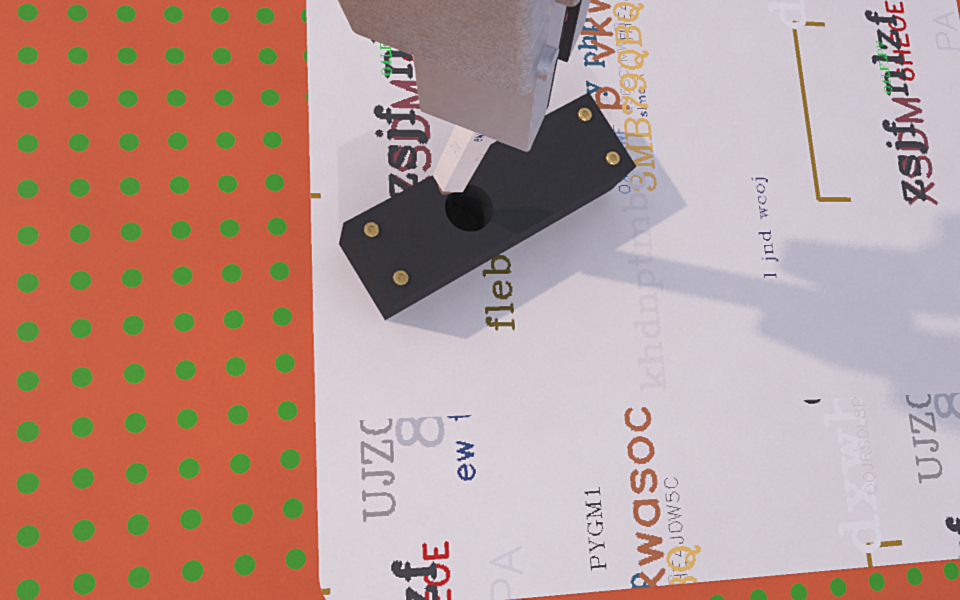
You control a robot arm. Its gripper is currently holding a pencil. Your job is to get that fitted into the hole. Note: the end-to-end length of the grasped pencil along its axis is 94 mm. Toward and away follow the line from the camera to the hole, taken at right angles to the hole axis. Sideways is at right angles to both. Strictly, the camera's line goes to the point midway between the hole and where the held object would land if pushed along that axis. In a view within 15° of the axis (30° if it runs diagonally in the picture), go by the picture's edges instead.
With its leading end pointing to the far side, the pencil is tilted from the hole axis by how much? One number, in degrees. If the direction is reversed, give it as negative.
-1

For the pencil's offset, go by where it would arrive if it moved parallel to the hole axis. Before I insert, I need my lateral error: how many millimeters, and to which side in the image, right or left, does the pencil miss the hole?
8.1 mm, left

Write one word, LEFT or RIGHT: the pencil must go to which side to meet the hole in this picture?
RIGHT

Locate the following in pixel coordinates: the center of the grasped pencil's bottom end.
(442, 193)

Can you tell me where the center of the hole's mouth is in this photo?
(469, 207)

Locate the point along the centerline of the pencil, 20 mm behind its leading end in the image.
(456, 166)

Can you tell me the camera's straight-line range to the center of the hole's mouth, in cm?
25.0 cm

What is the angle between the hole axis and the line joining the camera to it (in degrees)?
21

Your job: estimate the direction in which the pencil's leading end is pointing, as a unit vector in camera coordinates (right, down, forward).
[-0.21, 0.23, 0.95]

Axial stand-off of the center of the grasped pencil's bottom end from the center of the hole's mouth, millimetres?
9.2 mm

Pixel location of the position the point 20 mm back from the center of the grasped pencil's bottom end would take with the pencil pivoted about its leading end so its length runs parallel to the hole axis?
(456, 167)
